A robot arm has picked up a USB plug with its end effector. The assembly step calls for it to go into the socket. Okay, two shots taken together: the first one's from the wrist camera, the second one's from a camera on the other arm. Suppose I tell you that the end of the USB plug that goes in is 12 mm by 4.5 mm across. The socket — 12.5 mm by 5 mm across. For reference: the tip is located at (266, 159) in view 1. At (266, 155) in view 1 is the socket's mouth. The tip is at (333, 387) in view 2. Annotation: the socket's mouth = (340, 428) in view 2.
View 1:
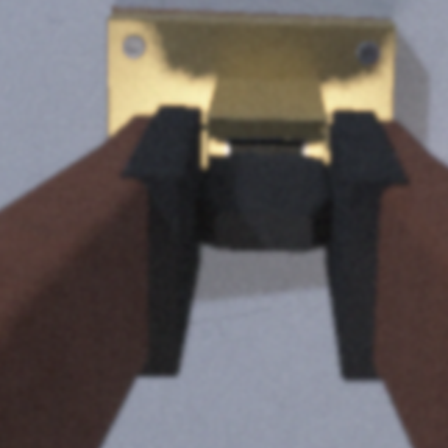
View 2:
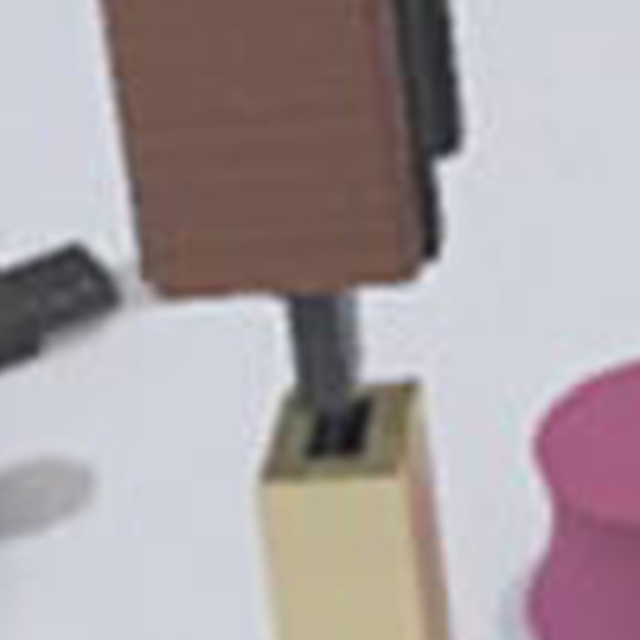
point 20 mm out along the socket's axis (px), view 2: (311, 214)
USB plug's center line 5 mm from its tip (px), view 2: (325, 334)
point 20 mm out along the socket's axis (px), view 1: (265, 184)
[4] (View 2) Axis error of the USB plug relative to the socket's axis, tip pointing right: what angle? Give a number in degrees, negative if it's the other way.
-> 0
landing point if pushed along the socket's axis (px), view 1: (266, 154)
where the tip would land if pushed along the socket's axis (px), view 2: (338, 428)
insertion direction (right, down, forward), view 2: [0.08, 0.93, 0.37]
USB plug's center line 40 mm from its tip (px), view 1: (263, 229)
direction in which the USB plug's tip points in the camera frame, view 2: [0.08, 0.92, 0.37]
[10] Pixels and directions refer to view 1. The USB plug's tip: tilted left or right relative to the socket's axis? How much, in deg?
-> 0°
